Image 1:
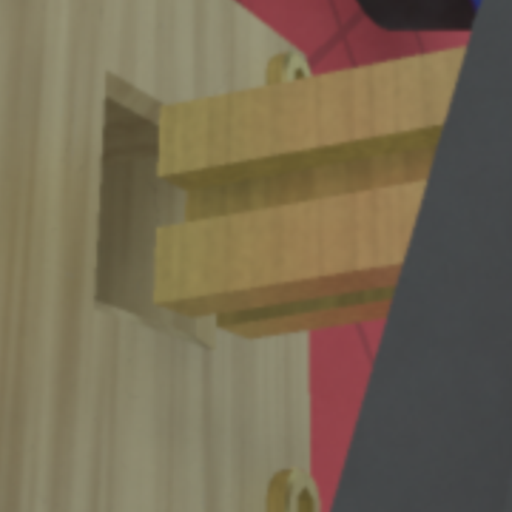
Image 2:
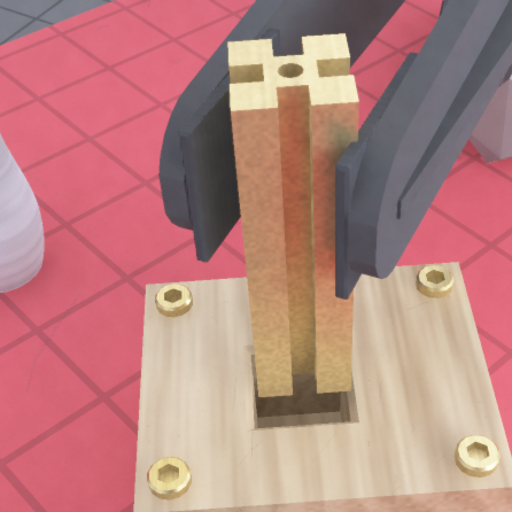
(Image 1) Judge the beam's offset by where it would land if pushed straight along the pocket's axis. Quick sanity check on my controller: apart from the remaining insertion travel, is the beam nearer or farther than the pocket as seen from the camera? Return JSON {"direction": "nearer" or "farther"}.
{"direction": "nearer"}
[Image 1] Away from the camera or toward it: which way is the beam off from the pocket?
toward
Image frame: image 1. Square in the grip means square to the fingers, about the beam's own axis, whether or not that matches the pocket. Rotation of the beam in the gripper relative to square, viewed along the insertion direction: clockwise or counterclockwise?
Counterclockwise
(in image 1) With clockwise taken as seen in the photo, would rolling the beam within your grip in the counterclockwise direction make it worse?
Yes
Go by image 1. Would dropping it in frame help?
No
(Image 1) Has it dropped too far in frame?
Yes
